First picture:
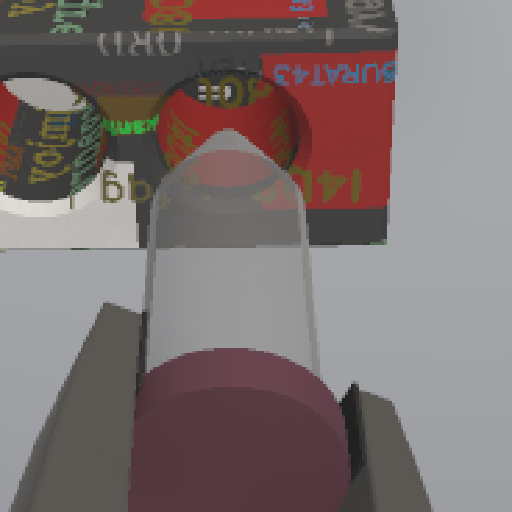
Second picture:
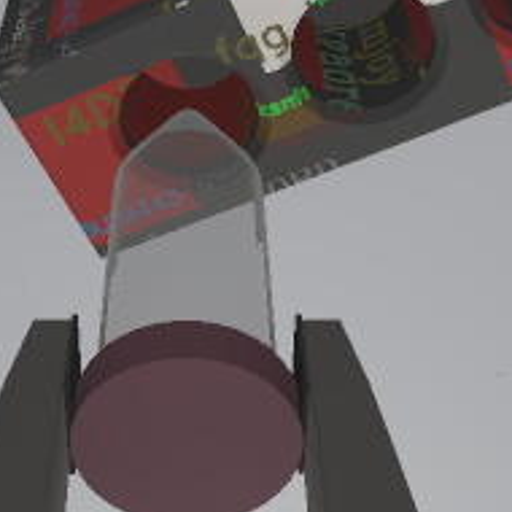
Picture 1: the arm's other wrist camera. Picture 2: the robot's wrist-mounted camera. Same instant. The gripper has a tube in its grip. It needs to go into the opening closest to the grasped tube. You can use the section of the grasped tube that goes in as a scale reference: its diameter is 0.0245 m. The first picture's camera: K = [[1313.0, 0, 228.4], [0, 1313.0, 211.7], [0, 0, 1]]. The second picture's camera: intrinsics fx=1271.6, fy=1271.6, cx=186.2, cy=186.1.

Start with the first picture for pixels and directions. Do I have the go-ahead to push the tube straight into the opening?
Yes. It's lined up and straight, so guide it straight in.
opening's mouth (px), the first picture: [227, 144]
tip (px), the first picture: [227, 144]
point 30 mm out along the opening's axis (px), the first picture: [227, 244]
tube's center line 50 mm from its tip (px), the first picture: [228, 328]
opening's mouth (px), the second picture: [188, 123]
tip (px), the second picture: [188, 124]
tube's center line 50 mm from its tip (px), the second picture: [187, 301]
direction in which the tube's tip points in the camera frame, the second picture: [0.00, -0.56, 0.83]
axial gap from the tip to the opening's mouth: 0 mm
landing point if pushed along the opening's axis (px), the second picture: [188, 123]
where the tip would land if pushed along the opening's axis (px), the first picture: [227, 144]
